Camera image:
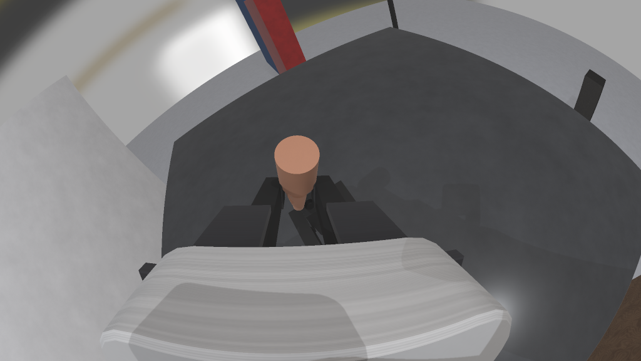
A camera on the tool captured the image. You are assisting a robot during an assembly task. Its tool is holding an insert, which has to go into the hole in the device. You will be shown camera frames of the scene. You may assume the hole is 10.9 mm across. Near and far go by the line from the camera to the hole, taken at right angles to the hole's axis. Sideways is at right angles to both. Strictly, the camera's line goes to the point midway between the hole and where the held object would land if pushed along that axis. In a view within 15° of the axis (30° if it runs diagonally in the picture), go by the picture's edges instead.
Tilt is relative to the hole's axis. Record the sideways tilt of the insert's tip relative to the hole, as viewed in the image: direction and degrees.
Left, 12°

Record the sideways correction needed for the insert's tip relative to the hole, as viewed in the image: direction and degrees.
Right, 12°

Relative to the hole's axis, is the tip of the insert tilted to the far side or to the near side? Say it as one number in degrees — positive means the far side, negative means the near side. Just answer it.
17

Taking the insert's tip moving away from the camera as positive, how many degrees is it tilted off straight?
17°
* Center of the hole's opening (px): (309, 204)
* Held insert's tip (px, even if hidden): (298, 205)
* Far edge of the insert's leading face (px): (295, 201)
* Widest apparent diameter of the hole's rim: 12 px
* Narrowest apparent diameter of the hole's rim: 10 px
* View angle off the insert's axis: 19°
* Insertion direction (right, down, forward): [0.27, 0.50, 0.82]
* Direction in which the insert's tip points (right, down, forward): [-0.07, 0.43, 0.90]
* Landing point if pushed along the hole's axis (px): (299, 206)
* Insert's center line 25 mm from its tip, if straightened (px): (288, 193)
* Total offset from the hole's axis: 10.4 mm
